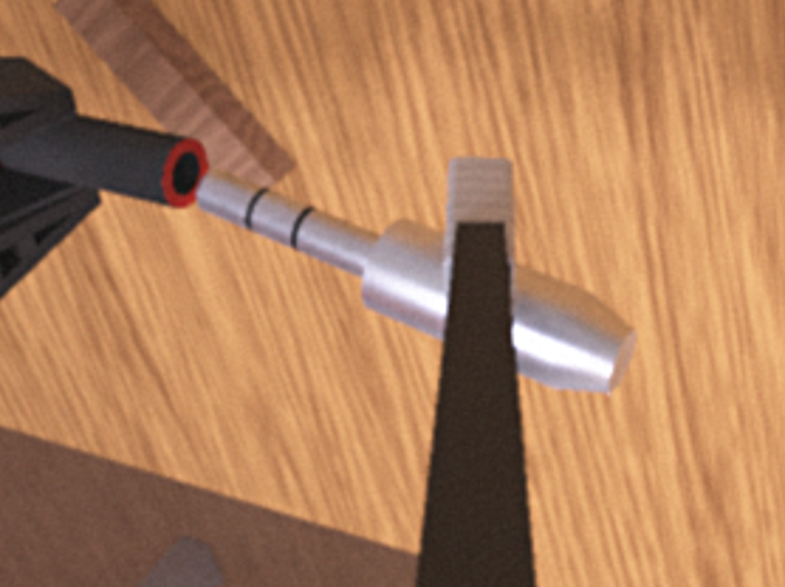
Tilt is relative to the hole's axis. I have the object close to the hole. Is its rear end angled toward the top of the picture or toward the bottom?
Bottom
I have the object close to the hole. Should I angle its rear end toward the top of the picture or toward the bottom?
Top
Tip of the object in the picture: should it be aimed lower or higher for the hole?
lower
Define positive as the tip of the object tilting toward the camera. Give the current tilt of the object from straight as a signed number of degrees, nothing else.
4
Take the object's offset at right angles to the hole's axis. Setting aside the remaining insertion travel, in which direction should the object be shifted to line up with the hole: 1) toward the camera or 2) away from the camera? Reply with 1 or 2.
2
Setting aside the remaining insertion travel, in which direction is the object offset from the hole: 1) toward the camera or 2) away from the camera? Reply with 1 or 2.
1
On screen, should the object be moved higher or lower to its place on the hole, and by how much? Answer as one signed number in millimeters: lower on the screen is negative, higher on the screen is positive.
+1 mm
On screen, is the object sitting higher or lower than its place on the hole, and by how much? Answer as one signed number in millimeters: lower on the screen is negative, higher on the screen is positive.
-1 mm
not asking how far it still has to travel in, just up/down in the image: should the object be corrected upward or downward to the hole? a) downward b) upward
b
